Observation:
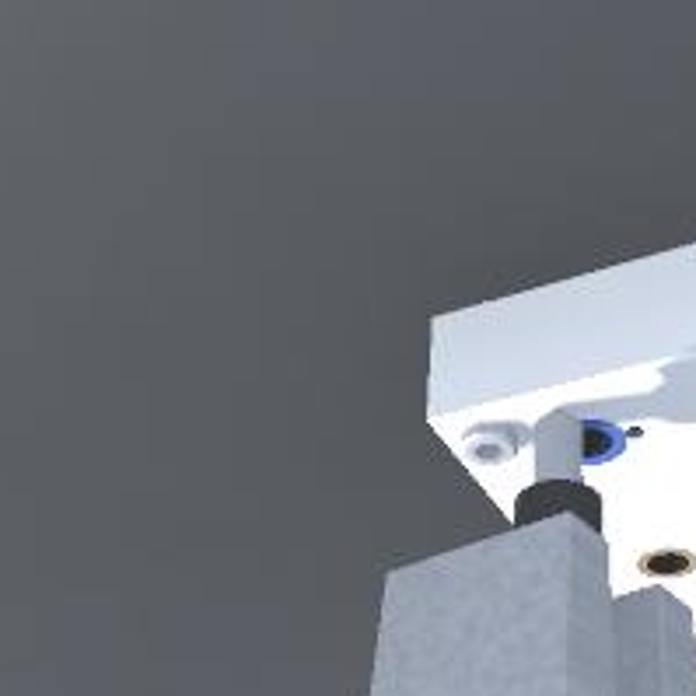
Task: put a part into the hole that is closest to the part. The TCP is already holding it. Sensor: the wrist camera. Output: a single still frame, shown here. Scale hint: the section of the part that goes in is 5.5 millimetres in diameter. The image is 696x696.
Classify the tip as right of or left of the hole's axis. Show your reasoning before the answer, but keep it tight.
Tip at (557, 420), hole at (587, 442)
Gap along the axis ≈ 0.4 mm
Pushed straight in, it lands at (557, 417)
Its miss has a component of 28.6 px left
Scale that way ≈ 8.58 px/mm
Offset = 28.6 / 8.58 = 3.3 mm
Answer: left
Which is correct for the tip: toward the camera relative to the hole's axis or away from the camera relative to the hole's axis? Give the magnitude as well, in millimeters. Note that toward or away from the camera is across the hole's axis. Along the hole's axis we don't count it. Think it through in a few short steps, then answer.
Tip at (557, 420), hole at (587, 442)
Gap along the axis ≈ 0.4 mm
Pushed straight in, it lands at (557, 417)
Its miss has a component of 25.8 px toward the camera
Scale that way ≈ 4.97 px/mm
Offset = 25.8 / 4.97 = 5.2 mm
Answer: toward, 5.2 mm
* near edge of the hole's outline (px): (587, 427)
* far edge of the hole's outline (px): (587, 457)
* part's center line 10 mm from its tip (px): (558, 495)
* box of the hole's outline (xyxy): [561, 427, 613, 457]
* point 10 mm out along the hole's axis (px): (590, 515)
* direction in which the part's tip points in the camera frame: [0.00, -0.80, 0.59]
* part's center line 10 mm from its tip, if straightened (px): (559, 494)
